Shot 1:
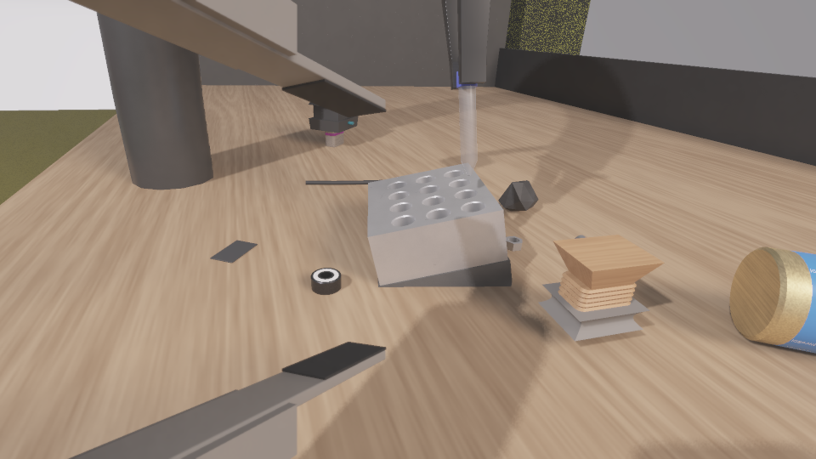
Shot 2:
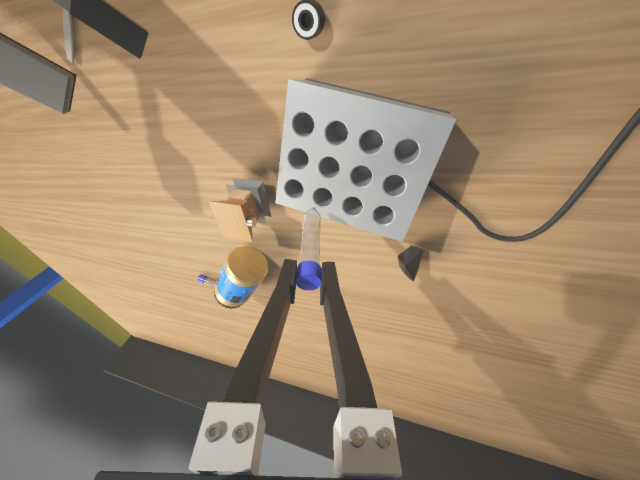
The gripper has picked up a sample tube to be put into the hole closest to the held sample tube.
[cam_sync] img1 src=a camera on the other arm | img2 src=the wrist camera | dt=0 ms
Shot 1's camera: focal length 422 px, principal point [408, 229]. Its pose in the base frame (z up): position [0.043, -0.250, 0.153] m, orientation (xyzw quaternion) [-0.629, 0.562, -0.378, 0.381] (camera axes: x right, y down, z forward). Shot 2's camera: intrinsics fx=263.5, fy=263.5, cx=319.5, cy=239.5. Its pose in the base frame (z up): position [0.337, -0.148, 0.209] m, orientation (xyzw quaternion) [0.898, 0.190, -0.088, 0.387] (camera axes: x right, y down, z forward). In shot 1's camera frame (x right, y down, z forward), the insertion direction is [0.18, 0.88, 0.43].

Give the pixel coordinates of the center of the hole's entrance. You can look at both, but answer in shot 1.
[465, 194]
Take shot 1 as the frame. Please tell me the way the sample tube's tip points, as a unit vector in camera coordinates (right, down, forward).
[0.05, 0.99, 0.16]
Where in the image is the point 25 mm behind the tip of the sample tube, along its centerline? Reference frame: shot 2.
[311, 230]
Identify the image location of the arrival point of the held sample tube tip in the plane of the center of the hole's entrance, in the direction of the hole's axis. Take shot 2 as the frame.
[318, 201]
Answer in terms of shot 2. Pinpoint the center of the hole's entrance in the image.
[322, 197]
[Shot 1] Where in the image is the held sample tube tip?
[469, 175]
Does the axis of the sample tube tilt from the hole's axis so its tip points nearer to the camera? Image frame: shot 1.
yes
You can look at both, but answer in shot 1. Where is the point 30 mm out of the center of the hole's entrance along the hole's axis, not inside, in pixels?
[460, 152]
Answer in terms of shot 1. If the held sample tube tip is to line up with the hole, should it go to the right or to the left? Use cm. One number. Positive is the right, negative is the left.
-0.40
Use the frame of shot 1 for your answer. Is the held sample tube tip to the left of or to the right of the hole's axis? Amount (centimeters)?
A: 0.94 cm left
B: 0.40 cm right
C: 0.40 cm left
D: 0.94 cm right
B
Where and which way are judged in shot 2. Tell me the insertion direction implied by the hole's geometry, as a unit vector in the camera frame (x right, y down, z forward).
[0.27, -0.49, 0.83]
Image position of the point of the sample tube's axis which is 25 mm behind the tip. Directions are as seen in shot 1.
[468, 137]
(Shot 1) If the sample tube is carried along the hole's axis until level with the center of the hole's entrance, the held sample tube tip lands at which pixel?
[471, 194]
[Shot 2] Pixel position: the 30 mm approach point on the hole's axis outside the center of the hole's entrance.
[310, 214]
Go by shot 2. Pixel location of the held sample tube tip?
[312, 208]
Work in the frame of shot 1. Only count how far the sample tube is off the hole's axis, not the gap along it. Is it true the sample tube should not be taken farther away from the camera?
No
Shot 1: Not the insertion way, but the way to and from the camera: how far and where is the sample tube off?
2.2 mm too close to the camera
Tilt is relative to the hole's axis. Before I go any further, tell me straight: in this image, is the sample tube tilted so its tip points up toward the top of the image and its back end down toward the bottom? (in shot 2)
Yes
